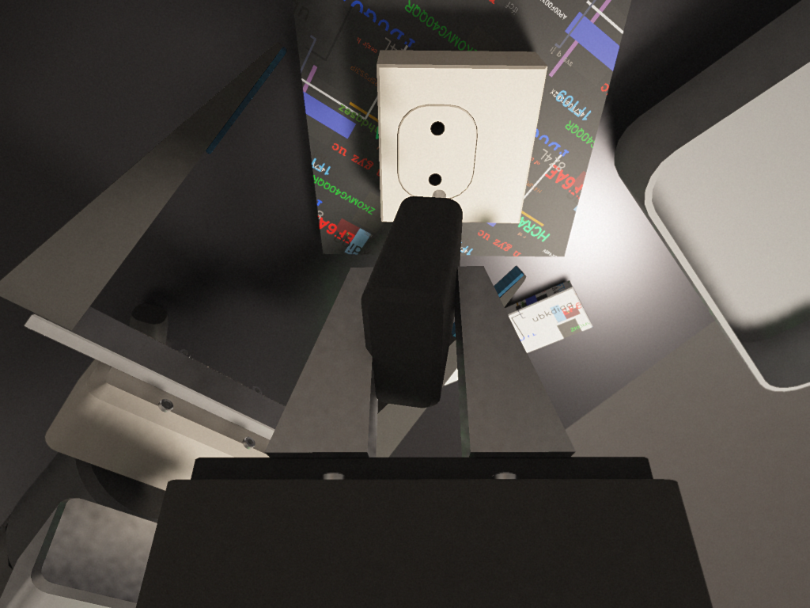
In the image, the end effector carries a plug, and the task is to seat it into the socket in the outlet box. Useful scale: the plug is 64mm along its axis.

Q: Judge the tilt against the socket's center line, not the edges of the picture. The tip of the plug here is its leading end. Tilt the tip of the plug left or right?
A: Left

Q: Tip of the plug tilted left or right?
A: Right

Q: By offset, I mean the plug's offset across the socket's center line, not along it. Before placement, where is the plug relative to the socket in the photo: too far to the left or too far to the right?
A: It's too far to the left.

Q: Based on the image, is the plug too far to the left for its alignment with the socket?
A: Yes

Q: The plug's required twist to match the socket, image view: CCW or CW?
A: CW

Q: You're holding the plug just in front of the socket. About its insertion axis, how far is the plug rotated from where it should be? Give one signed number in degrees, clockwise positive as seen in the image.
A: -1.7°

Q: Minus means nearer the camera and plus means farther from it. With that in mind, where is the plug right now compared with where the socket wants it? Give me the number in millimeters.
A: +11 mm

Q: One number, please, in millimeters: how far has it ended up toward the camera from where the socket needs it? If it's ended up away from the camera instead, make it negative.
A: -11 mm

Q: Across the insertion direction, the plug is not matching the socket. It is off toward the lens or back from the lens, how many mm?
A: Back from the lens, 11 mm.
